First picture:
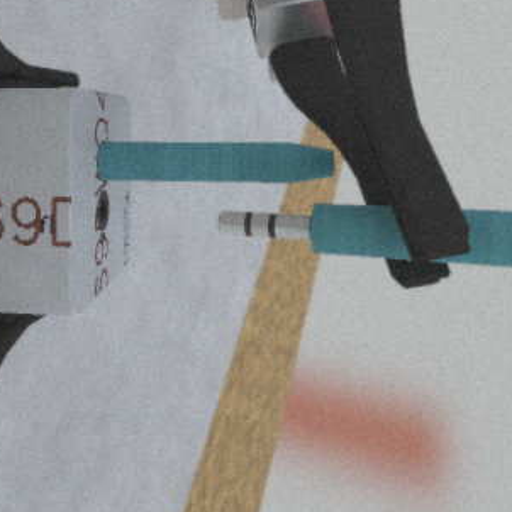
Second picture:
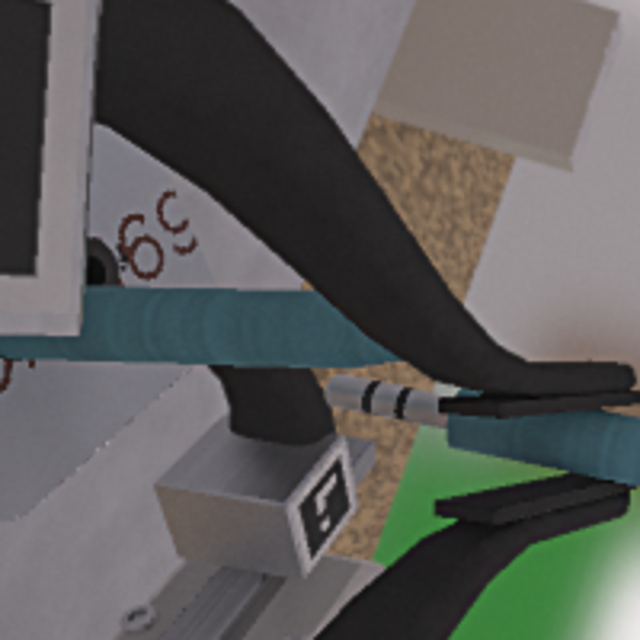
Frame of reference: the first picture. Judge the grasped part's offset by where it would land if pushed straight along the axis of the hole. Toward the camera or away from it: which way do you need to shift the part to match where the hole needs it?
Away
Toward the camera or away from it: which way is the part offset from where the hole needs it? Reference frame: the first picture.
Toward
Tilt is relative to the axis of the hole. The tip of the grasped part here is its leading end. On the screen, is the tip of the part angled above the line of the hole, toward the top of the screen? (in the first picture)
Yes
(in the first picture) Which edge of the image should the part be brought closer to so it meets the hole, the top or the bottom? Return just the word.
top
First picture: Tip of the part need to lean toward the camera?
Yes
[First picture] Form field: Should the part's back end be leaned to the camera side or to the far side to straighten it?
The back end should be leaned 11.7° to the far side.
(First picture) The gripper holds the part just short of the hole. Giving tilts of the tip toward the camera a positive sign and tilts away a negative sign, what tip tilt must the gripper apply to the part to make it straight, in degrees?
+11.7°
